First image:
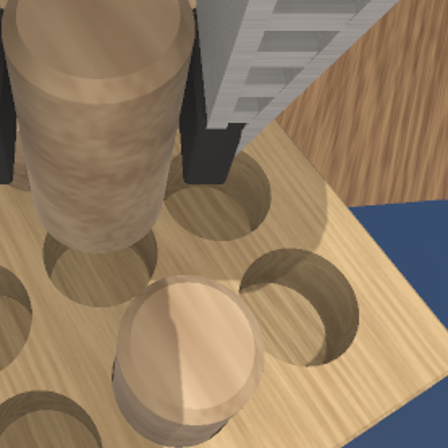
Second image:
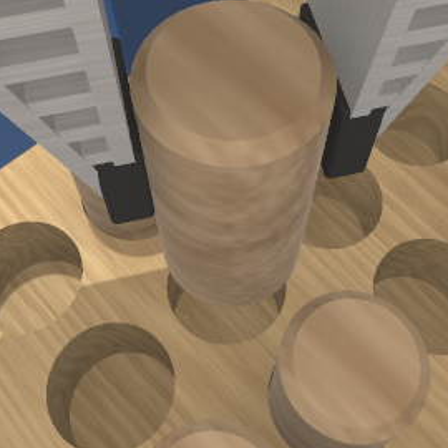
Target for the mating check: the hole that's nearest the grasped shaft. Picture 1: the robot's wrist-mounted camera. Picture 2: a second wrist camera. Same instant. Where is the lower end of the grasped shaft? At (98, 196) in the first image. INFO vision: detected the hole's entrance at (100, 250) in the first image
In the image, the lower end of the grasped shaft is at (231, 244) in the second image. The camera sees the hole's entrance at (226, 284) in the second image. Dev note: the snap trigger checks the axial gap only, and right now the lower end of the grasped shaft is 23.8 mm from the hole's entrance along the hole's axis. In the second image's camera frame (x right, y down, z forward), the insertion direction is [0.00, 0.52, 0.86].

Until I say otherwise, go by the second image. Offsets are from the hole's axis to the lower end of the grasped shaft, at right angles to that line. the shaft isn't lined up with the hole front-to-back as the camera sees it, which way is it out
forward, toward the camera
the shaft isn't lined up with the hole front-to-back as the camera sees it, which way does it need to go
back, away from the camera
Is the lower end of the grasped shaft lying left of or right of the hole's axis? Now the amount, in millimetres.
0.8 mm right
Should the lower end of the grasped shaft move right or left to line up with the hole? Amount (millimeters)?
0.8 mm left
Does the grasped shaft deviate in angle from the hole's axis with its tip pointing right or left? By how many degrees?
0°
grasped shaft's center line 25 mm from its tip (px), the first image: (98, 124)
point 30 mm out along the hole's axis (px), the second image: (226, 223)
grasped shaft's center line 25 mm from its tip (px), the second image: (232, 175)
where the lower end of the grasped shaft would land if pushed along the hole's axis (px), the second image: (230, 290)
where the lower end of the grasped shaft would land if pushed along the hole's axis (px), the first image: (98, 244)
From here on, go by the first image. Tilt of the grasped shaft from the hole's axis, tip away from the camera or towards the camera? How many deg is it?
0°
